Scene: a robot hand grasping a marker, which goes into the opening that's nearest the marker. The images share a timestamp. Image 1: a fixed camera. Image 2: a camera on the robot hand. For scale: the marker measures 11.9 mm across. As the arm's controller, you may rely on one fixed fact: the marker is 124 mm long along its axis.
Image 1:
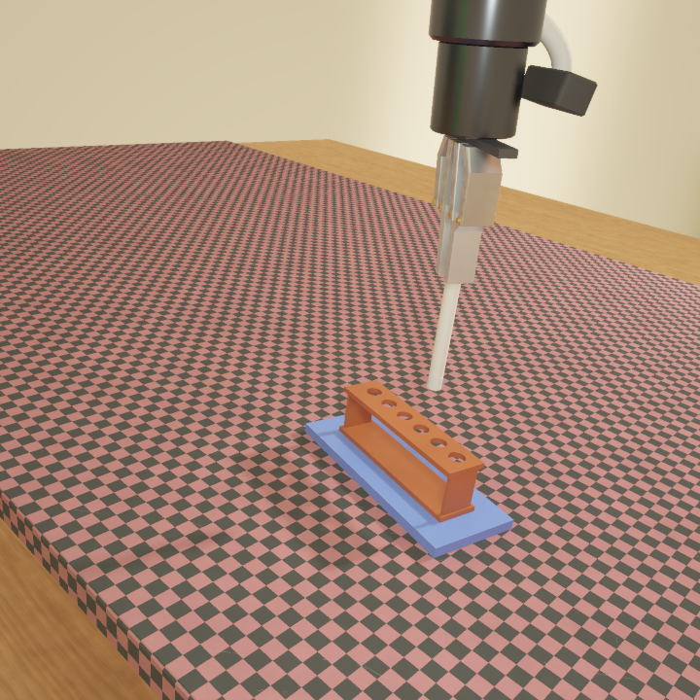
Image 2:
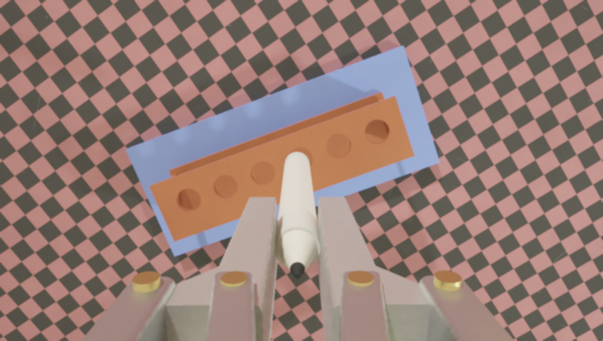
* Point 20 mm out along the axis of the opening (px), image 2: (300, 167)
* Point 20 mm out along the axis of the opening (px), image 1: (424, 407)
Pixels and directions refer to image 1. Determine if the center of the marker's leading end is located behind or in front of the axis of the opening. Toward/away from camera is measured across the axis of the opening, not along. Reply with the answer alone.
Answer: Behind
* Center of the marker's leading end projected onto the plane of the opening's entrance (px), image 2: (297, 150)
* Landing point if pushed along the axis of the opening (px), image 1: (426, 427)
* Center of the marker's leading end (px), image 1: (433, 388)
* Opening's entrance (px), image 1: (421, 428)
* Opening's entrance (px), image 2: (300, 159)
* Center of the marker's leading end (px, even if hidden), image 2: (297, 163)
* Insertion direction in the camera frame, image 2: [-0.01, -0.21, 0.98]
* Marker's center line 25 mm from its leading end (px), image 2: (297, 175)
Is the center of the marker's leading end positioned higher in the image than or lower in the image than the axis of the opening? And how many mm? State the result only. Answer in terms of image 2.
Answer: 5.4 mm higher
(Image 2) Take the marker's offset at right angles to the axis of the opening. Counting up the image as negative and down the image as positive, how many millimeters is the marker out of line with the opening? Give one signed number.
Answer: -5.4 mm
